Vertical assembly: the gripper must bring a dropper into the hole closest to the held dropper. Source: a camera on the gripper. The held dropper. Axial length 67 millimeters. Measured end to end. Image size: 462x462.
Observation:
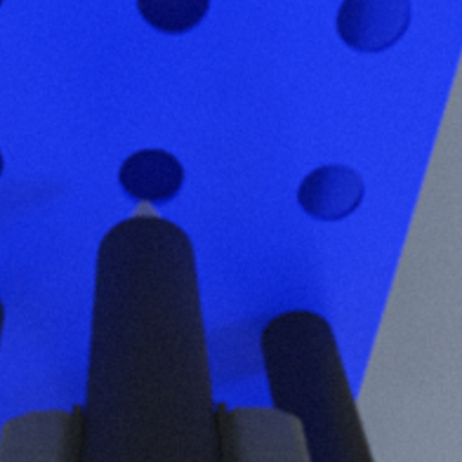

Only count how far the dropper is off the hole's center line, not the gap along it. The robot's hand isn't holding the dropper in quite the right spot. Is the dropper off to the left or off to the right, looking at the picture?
It's off to the left.
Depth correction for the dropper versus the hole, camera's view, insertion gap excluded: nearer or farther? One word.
farther
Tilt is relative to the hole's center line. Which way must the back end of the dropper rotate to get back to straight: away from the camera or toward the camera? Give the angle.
Away from the camera, 4°
